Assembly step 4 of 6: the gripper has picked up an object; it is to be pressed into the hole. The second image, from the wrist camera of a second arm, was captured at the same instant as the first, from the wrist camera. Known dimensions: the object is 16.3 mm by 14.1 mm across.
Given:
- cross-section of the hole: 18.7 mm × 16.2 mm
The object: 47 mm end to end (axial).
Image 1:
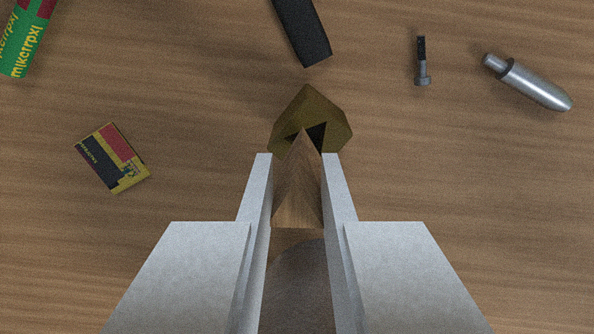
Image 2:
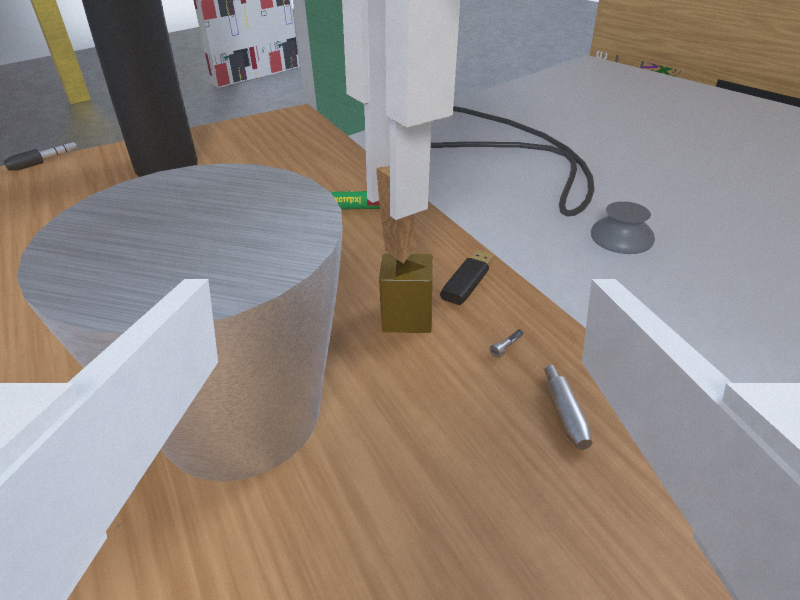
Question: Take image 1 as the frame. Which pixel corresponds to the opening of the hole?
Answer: [309, 141]
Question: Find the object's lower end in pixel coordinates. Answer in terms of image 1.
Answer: [302, 149]
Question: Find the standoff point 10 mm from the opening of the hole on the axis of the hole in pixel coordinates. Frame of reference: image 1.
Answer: [309, 149]
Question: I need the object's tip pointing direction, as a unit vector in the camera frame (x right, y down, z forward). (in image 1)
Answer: [0.06, -0.41, 0.91]
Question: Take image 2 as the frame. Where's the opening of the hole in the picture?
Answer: [406, 266]
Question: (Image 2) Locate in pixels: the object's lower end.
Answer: [401, 253]
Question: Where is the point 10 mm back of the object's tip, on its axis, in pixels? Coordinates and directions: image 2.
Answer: [399, 236]
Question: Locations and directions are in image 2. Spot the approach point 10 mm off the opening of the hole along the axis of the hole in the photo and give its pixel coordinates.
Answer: [406, 250]
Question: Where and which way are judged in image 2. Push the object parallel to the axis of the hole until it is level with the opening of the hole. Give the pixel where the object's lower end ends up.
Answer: [401, 264]
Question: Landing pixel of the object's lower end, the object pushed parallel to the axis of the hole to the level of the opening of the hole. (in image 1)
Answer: [302, 144]
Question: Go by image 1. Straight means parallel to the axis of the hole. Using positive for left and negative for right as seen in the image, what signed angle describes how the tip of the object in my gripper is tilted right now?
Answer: -2°
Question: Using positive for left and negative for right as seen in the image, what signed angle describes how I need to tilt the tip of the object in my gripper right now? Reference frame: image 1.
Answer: 2°
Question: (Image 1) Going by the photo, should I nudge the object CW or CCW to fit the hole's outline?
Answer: Nudge it 38° CW.
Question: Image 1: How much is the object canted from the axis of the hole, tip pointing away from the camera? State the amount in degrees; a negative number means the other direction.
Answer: -3
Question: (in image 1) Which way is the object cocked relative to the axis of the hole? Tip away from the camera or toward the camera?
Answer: toward
